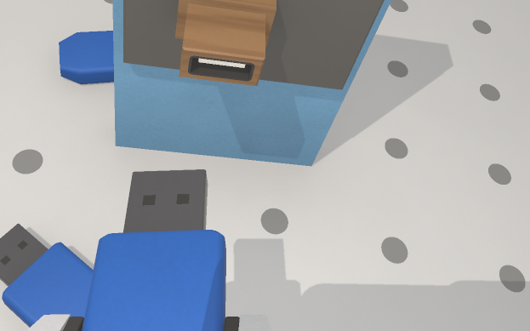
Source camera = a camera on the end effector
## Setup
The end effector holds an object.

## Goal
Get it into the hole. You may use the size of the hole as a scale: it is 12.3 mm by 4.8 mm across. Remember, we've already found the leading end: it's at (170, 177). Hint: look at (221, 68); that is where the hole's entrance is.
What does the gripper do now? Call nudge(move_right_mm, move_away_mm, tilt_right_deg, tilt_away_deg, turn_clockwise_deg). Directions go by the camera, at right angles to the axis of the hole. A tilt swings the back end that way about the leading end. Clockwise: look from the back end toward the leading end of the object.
nudge(7.2, 5.2, -1, 5, 11)

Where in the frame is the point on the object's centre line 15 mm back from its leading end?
(162, 262)

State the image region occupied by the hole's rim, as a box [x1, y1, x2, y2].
[190, 57, 252, 79]

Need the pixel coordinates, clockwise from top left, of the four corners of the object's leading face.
(132, 170), (205, 168), (208, 183), (136, 186)

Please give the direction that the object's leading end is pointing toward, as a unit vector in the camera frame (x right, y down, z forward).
[-0.04, -0.71, 0.70]

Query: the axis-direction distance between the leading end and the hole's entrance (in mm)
29.0 mm

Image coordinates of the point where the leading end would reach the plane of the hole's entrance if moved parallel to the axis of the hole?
(187, 48)

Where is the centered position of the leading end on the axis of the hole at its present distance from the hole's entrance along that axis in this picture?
(212, 195)
